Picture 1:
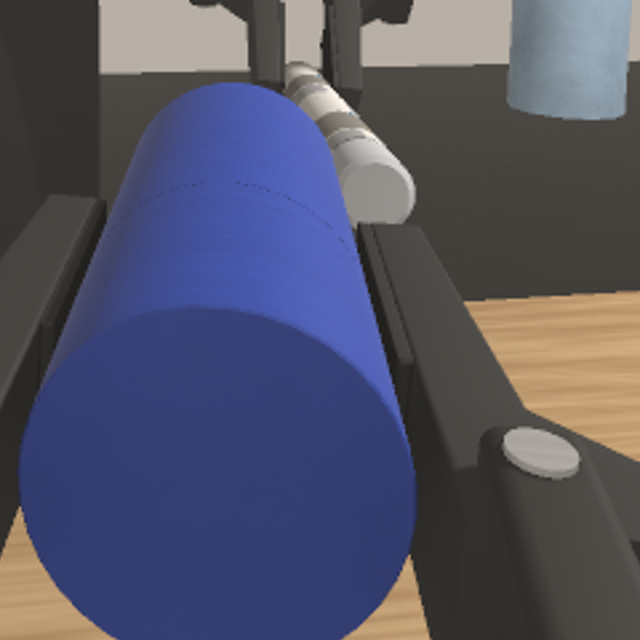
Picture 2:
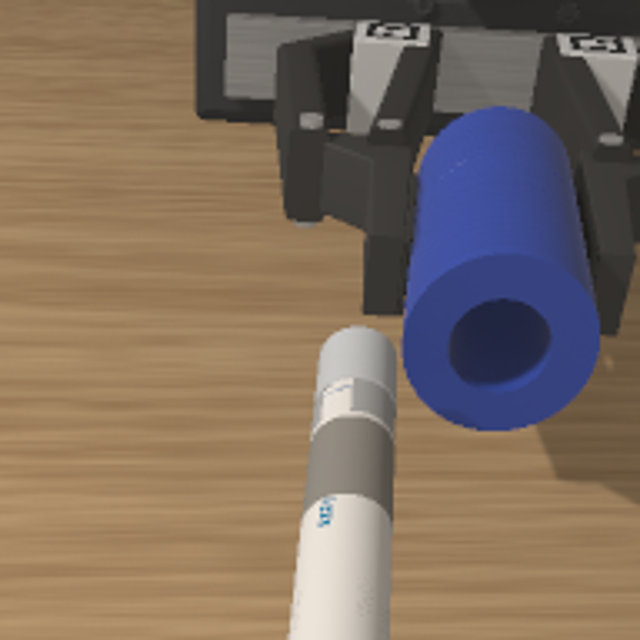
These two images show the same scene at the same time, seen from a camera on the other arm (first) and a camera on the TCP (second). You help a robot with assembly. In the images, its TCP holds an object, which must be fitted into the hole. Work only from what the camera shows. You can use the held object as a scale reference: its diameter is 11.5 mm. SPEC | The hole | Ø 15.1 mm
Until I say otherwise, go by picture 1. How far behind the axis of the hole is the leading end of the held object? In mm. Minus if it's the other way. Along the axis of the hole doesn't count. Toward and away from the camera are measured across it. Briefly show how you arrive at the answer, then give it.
Picture 1: leading end at (375, 195), hole at (232, 181)
Picture 2: leading end at (358, 357), hole at (499, 347)
Let g be the gap along the axis, d the offset away from picture 1's camera, and s the offset to the right in picture 1
s ≈ 19.6 mm
In picture 1 it looks -0.3 mm out along the axis: 0.32 g - 0.92 d + 0.21 s = -0.3
In picture 2 it looks -0.5 mm out along the axis: 0.44 g + 0.82 d - 0.37 s = -0.5
Solving: g = 3.9 mm, d = 6.2 mm
Answer: 6.2
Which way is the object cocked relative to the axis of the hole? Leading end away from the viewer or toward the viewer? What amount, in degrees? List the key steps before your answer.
Leading end at (375, 195)
50 mm back along its center line: (331, 131)
If it were straight, that would be at (343, 107)
The difference has a component of 21.7 px away from the viewer
At about 5.02 px/mm, that's 21.7 / 5.02 = 4.3 mm
Its back end leans asin(4.3 / 50) = 5° that way, so its leading end points toward the viewer
Answer: toward, 5°
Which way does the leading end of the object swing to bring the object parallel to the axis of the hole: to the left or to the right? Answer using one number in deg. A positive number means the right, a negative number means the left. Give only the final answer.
-3
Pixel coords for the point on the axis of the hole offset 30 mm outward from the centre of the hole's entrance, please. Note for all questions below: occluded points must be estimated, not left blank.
(236, 124)
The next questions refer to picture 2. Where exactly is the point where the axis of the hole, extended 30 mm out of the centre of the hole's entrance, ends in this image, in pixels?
(504, 451)
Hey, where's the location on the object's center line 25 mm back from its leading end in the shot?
(351, 459)
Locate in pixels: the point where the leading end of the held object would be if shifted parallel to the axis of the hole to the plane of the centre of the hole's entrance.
(360, 344)
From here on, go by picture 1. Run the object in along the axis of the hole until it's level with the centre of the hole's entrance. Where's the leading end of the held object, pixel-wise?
(379, 205)
